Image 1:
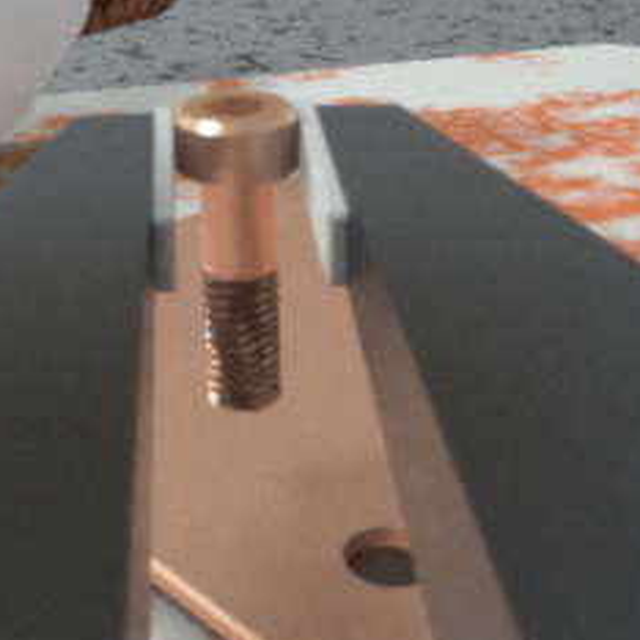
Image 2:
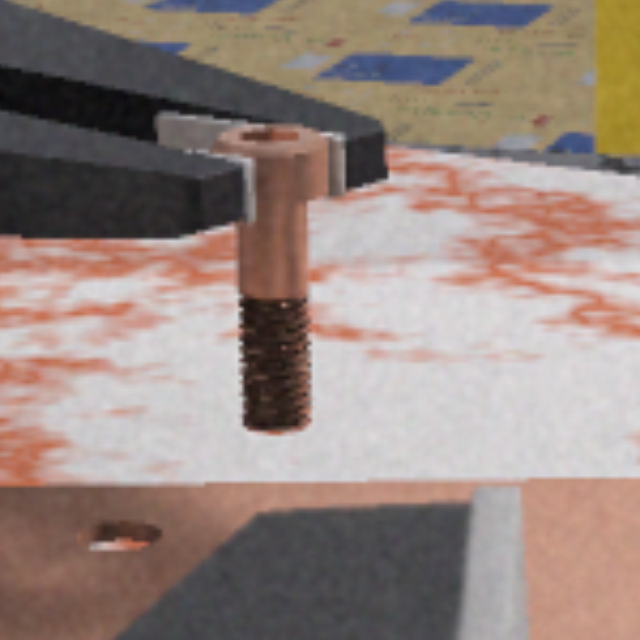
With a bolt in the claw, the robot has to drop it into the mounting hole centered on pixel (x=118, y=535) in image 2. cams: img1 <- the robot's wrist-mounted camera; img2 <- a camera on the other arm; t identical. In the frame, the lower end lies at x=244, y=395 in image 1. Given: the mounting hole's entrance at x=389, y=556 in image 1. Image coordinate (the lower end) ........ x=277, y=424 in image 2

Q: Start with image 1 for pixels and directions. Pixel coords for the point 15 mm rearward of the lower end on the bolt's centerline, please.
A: x=238, y=219
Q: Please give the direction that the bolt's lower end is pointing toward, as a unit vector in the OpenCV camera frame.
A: [0.06, 0.96, 0.29]
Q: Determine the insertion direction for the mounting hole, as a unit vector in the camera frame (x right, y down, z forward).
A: [0.06, 0.96, 0.29]
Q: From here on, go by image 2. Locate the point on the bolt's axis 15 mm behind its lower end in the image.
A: x=272, y=246
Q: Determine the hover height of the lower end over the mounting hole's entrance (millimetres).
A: 8.7
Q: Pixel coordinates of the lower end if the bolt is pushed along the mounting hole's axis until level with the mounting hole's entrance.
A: x=279, y=525
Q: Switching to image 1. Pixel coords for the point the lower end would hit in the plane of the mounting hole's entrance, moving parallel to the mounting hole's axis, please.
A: x=247, y=490
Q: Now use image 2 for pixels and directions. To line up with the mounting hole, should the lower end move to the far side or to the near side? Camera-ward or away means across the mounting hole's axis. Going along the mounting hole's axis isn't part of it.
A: Near side
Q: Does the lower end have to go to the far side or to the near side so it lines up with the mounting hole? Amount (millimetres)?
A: 1.2 mm to the near side
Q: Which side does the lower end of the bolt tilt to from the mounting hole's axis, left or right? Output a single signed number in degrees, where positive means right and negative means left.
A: 0
